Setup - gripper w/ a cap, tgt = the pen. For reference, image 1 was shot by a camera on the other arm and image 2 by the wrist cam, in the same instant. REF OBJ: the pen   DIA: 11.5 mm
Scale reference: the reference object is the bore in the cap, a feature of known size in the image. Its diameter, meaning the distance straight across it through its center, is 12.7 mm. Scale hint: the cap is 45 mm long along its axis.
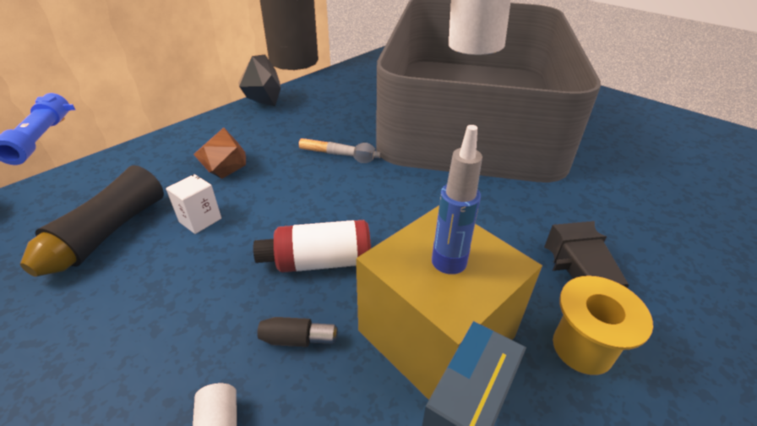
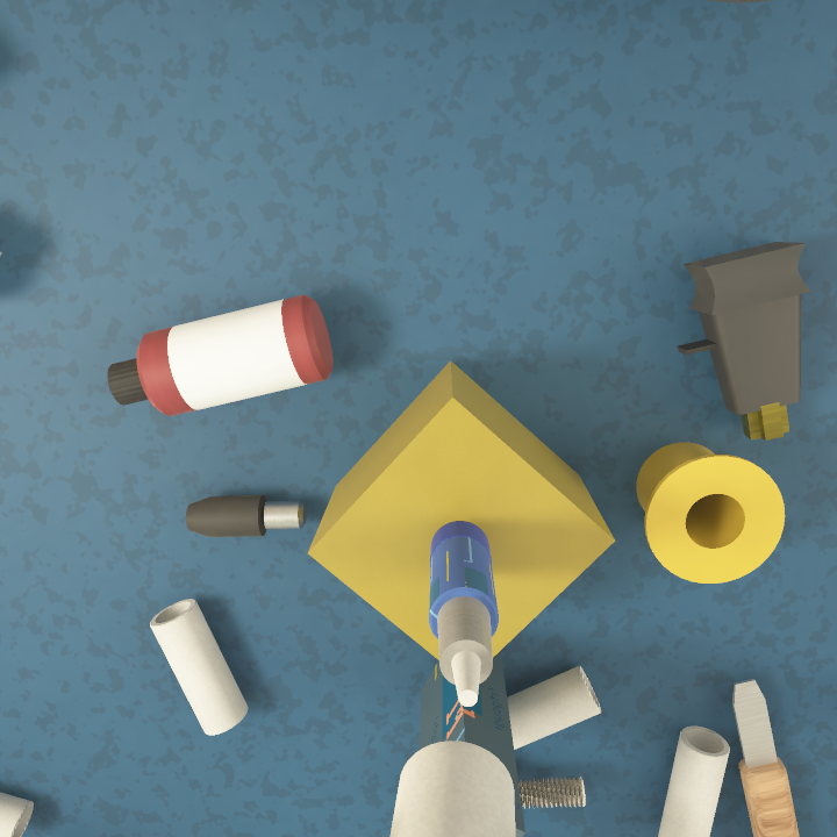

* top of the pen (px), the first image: (472, 127)
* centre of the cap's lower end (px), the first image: (476, 45)
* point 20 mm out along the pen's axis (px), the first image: (482, 69)
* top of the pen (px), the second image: (468, 698)
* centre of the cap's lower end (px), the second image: (456, 788)
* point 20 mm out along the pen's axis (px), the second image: (472, 777)
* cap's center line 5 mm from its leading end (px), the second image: (454, 815)
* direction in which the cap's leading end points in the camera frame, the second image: [0.10, -0.25, 0.96]
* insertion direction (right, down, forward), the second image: [0.03, -0.25, 0.97]
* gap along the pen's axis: 26.0 mm
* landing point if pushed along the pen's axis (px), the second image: (453, 683)
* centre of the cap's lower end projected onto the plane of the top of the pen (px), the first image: (464, 122)
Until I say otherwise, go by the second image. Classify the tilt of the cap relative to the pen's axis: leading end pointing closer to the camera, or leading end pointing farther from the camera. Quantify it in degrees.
0°
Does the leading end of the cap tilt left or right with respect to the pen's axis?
right
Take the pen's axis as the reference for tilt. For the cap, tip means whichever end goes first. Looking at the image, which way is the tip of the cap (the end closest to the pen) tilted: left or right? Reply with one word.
right
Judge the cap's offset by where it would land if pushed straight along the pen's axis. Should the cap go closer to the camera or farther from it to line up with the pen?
Farther
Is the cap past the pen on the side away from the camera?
No
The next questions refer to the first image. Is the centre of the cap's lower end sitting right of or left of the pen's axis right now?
left
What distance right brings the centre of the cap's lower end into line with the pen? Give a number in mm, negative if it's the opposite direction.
3.0
